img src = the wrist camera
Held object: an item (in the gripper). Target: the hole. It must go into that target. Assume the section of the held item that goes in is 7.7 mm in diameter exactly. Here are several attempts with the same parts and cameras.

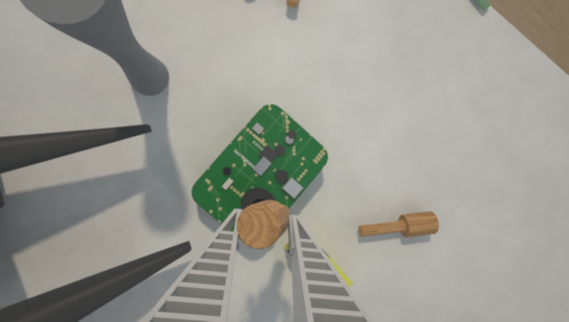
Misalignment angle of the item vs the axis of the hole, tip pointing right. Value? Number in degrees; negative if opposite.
18
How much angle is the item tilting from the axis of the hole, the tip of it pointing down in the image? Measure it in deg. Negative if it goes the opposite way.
3
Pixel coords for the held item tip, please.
[281, 212]
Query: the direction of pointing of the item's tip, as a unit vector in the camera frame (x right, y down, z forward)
[0.15, 0.05, 0.99]

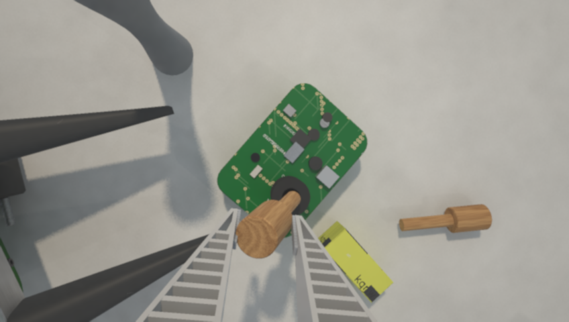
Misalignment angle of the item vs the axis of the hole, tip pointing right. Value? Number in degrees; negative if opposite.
21
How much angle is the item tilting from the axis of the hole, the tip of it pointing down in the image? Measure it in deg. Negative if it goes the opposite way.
-7
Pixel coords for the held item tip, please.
[293, 198]
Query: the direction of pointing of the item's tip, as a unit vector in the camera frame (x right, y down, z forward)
[0.27, -0.16, 0.95]
